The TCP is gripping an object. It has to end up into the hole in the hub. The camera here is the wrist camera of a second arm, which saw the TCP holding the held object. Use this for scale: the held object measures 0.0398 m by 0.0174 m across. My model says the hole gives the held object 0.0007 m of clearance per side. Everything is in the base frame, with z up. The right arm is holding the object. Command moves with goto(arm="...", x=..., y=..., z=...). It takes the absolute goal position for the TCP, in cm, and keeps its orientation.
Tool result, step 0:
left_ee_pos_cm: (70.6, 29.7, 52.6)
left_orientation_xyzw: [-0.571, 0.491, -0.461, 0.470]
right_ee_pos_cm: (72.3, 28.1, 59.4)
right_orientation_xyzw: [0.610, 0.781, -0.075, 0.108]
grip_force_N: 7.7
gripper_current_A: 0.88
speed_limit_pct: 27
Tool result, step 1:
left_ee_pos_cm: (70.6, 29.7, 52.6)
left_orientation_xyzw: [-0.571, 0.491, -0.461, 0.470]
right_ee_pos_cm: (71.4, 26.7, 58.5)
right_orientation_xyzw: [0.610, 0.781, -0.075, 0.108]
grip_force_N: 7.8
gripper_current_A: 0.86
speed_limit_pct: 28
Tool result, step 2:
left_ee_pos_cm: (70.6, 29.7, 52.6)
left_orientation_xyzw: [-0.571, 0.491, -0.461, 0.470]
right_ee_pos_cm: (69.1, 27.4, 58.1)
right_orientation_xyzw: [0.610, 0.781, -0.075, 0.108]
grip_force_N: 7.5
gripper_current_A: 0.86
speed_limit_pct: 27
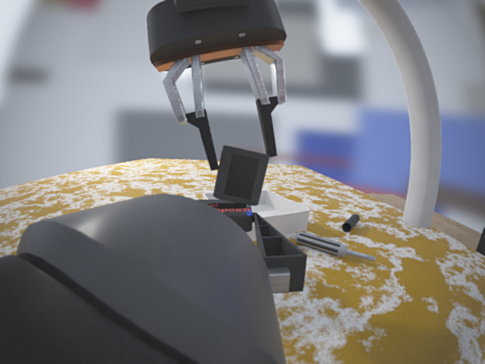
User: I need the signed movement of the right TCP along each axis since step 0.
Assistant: (-3.2, -0.7, -1.3)
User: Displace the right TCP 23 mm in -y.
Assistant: goto(arm="right", x=69.1, y=25.1, z=58.1)
